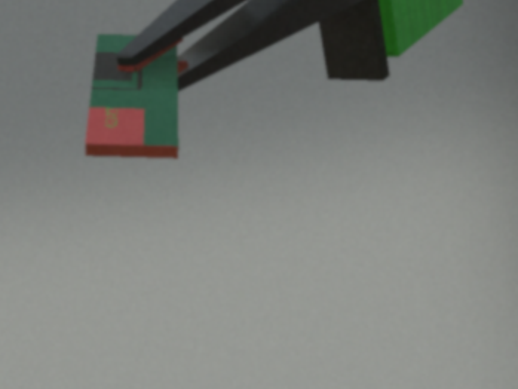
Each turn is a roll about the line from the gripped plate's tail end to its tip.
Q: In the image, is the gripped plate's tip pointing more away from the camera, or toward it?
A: Toward
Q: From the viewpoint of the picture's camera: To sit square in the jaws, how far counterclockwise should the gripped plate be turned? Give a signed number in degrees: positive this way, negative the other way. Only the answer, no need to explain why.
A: 13
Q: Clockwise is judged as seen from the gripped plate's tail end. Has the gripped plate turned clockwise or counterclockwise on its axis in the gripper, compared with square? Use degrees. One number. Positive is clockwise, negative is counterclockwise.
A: -13
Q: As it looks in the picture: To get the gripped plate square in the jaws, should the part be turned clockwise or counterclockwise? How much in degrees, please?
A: Counterclockwise, 13 deg
